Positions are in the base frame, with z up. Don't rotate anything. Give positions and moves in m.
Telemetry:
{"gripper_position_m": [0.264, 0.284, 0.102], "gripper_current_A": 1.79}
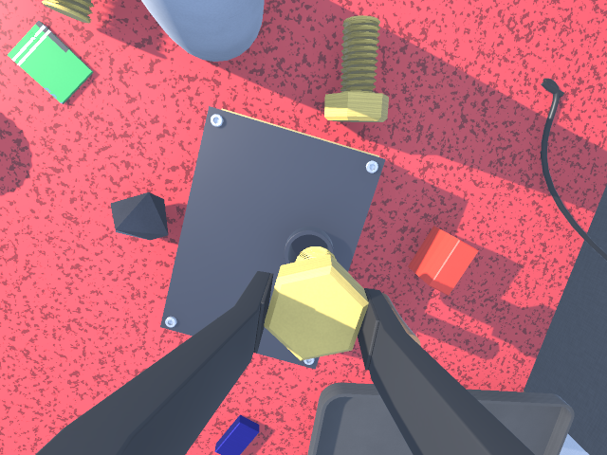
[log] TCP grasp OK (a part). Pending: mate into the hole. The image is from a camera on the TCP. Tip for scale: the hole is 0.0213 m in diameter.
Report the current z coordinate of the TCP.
0.102

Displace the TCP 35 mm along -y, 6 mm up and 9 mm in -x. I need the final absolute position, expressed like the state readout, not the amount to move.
[0.255, 0.249, 0.108]
